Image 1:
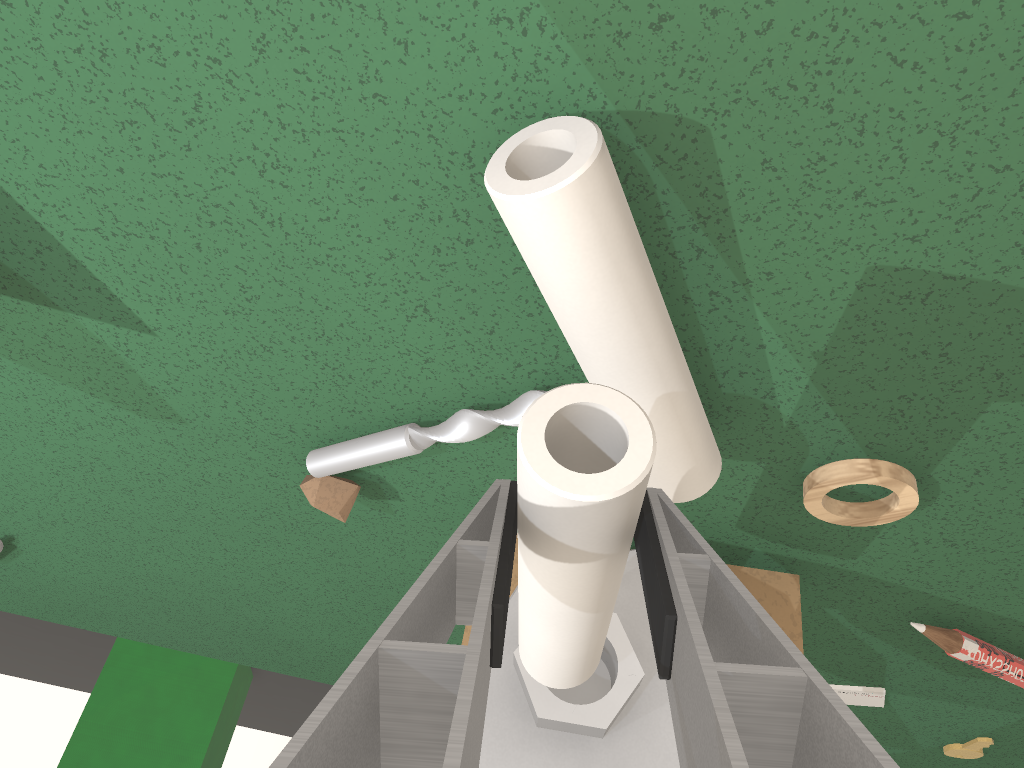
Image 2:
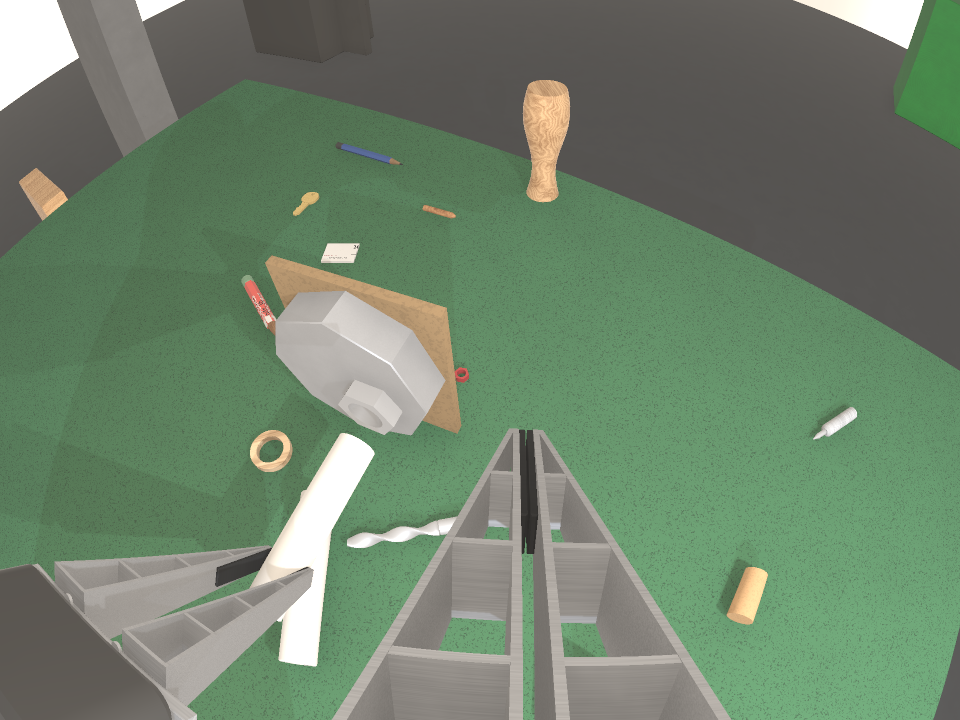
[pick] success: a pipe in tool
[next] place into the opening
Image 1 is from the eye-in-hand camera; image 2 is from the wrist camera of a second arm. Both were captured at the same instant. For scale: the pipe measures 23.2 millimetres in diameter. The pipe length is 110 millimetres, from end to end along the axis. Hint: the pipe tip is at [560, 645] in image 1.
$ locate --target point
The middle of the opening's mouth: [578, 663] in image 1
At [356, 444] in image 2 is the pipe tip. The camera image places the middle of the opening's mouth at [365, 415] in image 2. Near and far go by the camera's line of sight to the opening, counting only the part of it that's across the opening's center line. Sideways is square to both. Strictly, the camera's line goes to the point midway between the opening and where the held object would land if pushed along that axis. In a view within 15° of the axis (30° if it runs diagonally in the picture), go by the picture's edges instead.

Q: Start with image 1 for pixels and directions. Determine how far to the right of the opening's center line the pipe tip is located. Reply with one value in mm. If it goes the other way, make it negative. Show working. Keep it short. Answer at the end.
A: Tip at [560, 645], opening at [578, 663]
Gap along the axis ≈ 19.9 mm
Pushed straight in, it lands at [557, 666]
Its miss has a component of 20.6 px left
Scale that way ≈ 3.36 px/mm
Offset = 20.6 / 3.36 = 6.1 mm
=> -6.1
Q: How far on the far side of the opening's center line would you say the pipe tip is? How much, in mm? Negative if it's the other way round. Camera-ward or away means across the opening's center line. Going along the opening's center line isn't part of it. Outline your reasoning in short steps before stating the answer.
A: Image 1: tip at [560, 645], opening at [578, 663]
Image 2: tip at [356, 444], opening at [365, 415]
Let g be the gap along the axis, d the offset away from image 1's camera, and s the offset to the right in image 1
s ≈ -6.1 mm
In image 1 it looks 3.1 mm out along the axis: 0.29 g + 0.96 d + 0.04 s = 3.1
In image 2 it looks 17.0 mm out along the axis: 0.94 g + 0.32 d + 0.13 s = 17.0
Solving: g = 19.8 mm, d = -2.5 mm
=> -2.5
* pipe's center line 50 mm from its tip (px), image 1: [568, 577]
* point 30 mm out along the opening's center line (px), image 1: [585, 630]
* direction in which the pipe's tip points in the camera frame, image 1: [0.01, 0.59, 0.81]
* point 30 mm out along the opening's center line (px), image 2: [340, 456]
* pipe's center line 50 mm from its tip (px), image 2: [314, 518]
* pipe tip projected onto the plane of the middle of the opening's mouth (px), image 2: [373, 417]
